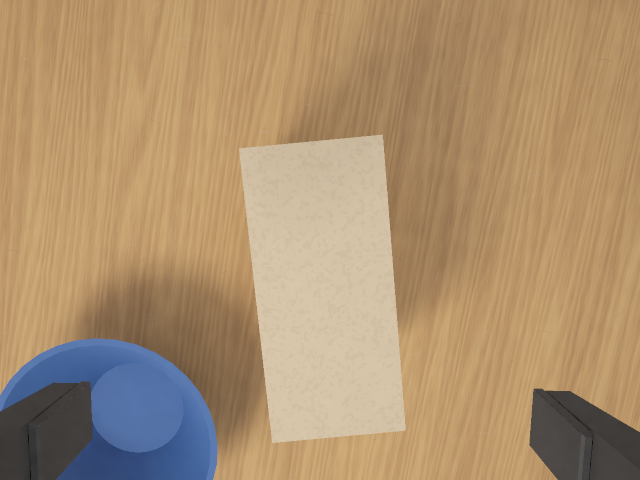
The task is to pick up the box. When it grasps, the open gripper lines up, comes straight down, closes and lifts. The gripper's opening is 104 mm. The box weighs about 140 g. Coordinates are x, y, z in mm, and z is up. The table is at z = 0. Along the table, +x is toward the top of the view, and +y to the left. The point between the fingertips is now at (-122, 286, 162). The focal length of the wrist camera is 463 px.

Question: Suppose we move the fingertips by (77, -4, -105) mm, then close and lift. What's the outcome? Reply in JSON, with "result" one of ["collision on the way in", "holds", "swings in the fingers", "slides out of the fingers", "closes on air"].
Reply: {"result": "slides out of the fingers"}

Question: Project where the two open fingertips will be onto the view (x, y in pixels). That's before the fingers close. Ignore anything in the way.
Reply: (206, 131) and (440, 136)

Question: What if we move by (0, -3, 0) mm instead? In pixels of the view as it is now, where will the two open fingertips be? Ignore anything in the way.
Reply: (104, 409) and (542, 416)
